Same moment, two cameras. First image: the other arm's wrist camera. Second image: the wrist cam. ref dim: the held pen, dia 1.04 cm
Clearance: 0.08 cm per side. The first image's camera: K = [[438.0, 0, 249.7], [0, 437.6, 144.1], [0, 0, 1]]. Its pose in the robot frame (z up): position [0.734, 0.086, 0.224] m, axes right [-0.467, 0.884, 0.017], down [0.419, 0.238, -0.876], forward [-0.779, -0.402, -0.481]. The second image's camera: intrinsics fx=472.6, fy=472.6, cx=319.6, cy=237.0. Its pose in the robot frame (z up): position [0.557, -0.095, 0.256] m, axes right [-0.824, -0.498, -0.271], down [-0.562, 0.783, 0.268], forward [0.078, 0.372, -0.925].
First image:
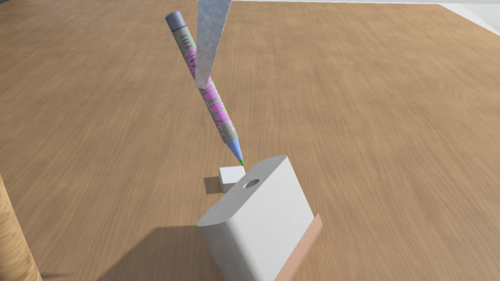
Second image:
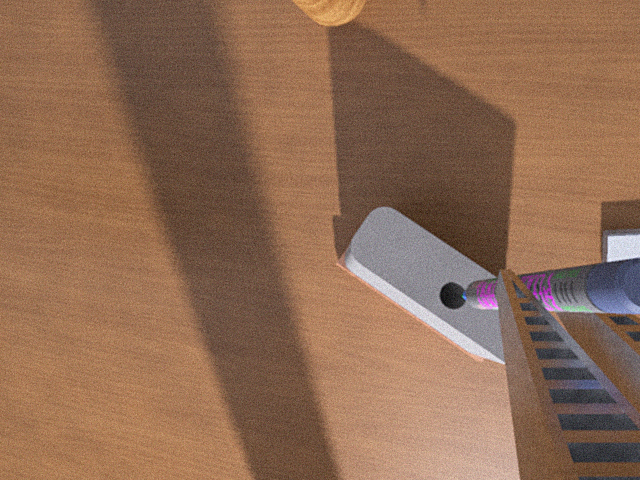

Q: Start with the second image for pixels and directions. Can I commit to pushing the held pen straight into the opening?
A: Yes. It's lined up and straight, so push it straight in.
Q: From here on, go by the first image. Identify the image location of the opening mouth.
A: x=251, y=183
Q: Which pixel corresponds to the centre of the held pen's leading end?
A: x=243, y=165
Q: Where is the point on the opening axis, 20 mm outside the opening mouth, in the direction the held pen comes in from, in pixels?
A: x=239, y=158
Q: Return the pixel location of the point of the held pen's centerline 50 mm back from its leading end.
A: x=211, y=98
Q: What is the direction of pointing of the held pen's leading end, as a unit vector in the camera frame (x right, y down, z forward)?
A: [0.41, 0.89, 0.22]
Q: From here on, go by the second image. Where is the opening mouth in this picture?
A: x=453, y=295
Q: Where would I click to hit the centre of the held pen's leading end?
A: x=462, y=295
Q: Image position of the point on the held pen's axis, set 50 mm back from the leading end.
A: x=513, y=292
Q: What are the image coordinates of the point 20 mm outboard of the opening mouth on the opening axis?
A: x=467, y=294
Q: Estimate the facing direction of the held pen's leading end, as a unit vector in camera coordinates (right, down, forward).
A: [-0.01, 0.14, 0.99]
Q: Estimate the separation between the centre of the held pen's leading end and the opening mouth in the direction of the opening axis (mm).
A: 14 mm
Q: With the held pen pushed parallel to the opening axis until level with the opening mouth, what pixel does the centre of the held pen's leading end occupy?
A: x=453, y=296
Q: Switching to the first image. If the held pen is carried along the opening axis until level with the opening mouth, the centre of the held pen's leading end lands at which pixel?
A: x=251, y=183
